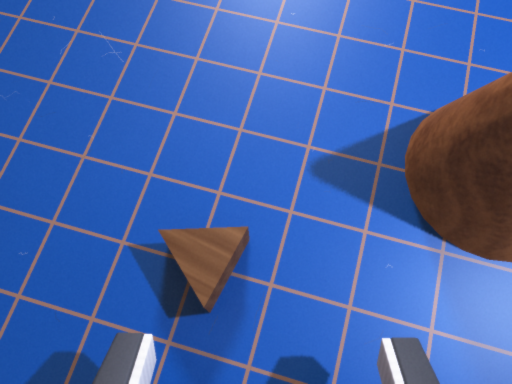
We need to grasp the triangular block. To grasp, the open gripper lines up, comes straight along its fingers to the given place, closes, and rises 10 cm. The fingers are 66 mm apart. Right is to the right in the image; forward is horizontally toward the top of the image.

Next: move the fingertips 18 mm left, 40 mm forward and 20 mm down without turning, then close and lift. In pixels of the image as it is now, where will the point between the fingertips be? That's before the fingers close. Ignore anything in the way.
[215, 234]

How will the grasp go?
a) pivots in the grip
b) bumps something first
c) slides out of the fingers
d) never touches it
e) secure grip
e
